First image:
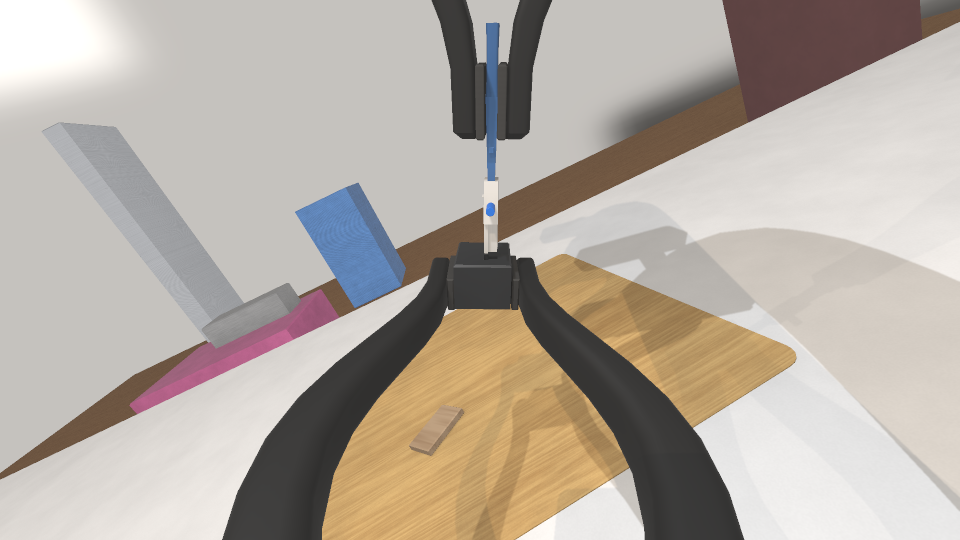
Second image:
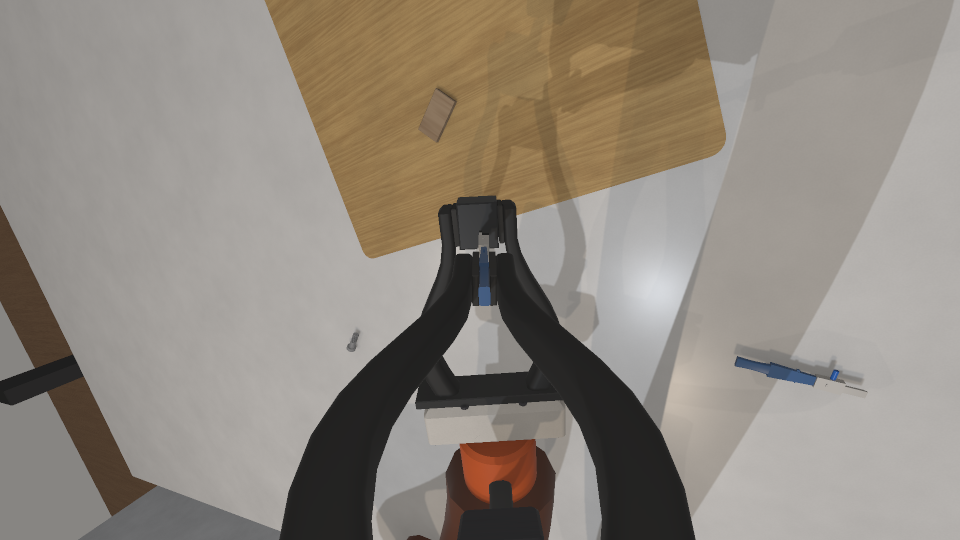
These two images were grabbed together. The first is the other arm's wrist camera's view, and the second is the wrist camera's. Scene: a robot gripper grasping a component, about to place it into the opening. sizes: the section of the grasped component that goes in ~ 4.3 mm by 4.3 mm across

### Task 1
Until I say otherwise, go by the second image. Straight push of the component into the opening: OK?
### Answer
Yes. It's lined up and straight, so guide it straight in.
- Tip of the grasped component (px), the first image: (490, 251)
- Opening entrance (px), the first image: (490, 257)
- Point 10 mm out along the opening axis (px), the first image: (490, 229)
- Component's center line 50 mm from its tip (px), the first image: (492, 85)
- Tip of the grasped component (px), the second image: (483, 236)
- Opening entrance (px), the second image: (483, 235)
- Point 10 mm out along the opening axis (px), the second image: (484, 241)
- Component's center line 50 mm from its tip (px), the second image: (484, 278)
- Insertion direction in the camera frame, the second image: [0.00, -0.36, 0.93]
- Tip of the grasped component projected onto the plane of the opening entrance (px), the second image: (483, 235)
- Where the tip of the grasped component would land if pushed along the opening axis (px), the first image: (490, 257)
